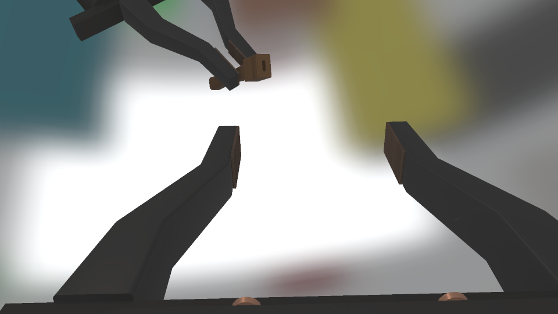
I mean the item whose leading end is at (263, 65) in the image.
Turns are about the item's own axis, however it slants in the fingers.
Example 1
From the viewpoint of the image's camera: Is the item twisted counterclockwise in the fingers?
No
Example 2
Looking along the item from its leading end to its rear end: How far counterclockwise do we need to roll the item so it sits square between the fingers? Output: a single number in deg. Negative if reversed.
28
